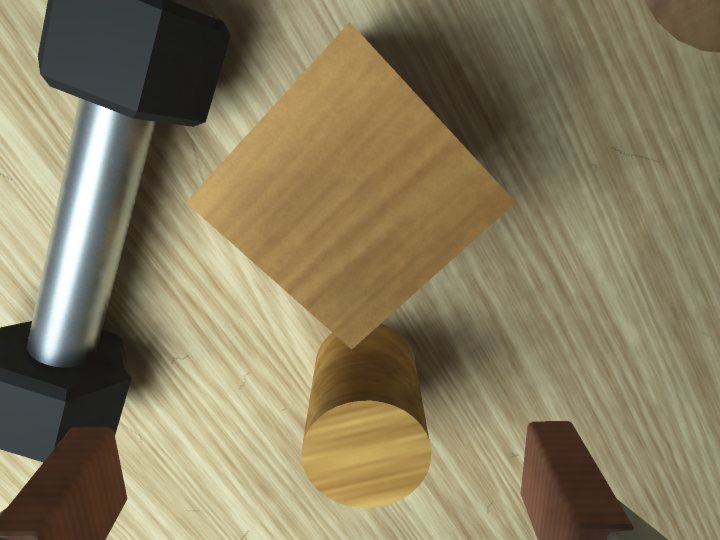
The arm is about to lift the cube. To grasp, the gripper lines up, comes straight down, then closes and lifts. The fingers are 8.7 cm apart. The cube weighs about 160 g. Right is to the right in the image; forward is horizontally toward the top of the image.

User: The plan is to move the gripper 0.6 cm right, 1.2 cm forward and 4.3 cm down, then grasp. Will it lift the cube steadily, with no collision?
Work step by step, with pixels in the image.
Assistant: Open fingertips: (197, 326) and (505, 322)
Their height above the table: 7.5 cm
Way in: clear.
Between the pads: nothing. They close 1.0 cm short of it.
Answer: No.

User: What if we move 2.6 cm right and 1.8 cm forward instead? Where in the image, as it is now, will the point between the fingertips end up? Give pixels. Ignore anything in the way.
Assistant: (448, 391)

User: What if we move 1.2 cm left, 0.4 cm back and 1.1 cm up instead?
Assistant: (259, 515)

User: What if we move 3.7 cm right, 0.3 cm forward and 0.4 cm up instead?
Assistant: (499, 464)
